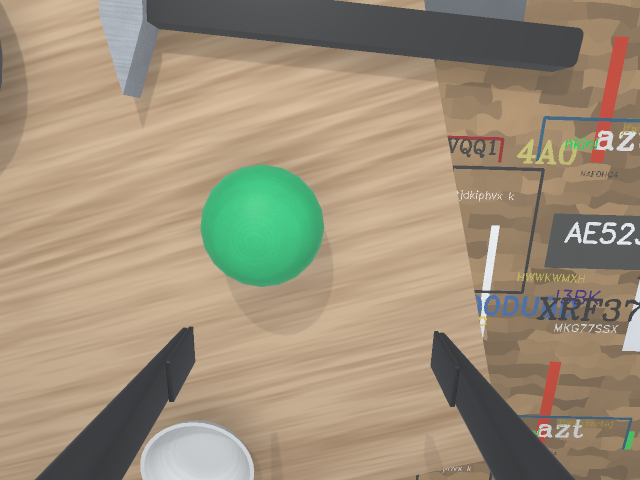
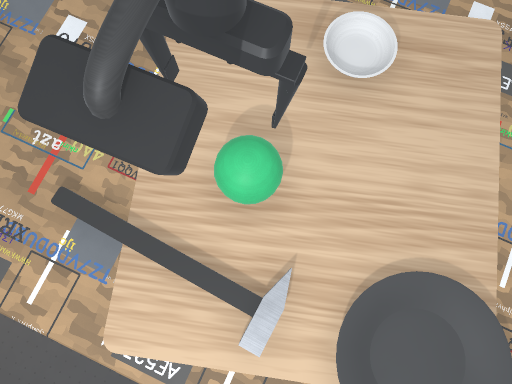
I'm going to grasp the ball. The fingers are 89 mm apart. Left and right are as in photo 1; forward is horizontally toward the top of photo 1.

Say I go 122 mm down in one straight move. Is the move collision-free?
No.
